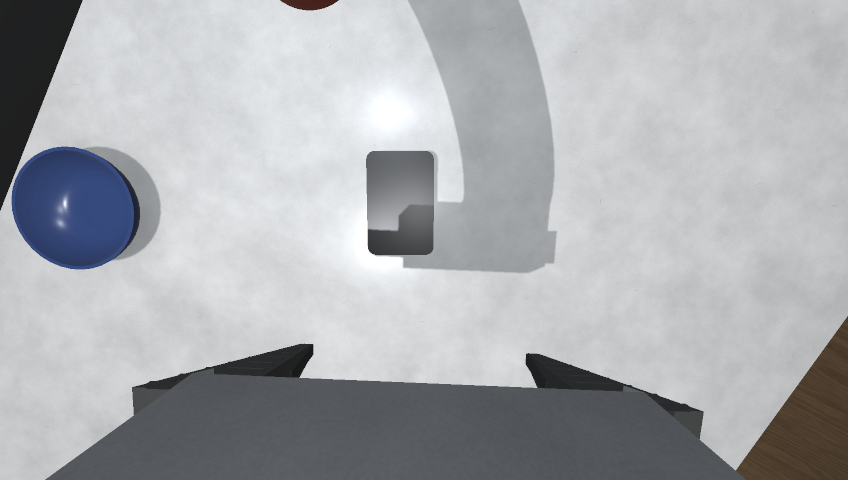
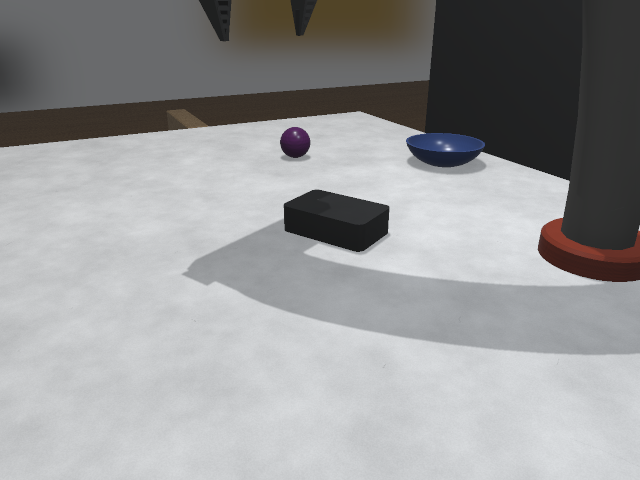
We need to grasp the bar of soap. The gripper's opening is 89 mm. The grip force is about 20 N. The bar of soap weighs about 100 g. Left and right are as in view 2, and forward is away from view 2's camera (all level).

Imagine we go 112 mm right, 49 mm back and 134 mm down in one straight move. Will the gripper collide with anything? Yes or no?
No
